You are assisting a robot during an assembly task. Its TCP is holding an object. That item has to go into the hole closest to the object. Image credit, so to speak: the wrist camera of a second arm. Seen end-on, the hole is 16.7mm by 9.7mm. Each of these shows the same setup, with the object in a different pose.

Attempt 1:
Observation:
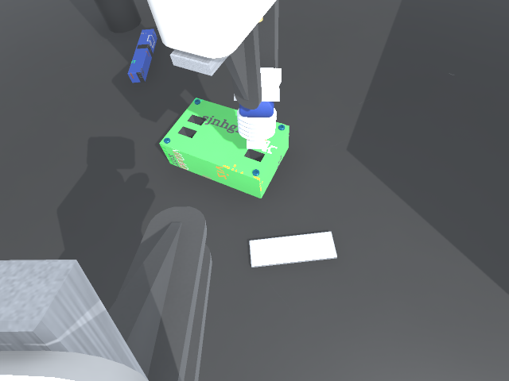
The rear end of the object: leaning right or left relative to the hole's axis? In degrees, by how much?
Right, 4 degrees
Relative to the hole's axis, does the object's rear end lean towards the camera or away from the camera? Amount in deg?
Towards, 3 degrees
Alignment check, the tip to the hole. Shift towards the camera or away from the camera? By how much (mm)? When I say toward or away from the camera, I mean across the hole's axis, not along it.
Away, 0.5 mm
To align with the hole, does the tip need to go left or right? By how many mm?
Left, 2.9 mm
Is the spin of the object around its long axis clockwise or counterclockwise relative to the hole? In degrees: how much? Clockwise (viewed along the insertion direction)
Counterclockwise, 24 degrees
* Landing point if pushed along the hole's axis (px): [257, 155]

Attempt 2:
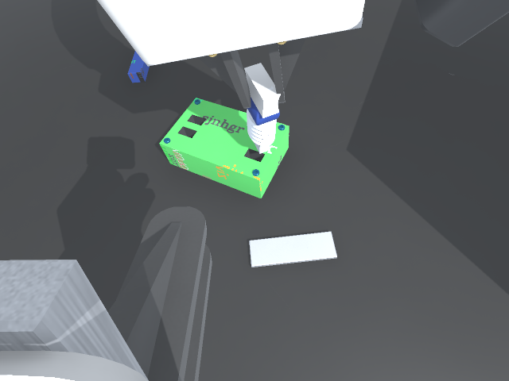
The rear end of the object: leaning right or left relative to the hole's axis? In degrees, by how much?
Right, 3 degrees
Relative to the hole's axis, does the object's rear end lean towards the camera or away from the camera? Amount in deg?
Towards, 5 degrees
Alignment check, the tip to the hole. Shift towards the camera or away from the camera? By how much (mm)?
Towards, 3.2 mm
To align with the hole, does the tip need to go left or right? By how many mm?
Left, 6.5 mm
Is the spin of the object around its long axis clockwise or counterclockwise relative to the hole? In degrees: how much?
Clockwise, 40 degrees
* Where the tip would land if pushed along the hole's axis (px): [261, 151]
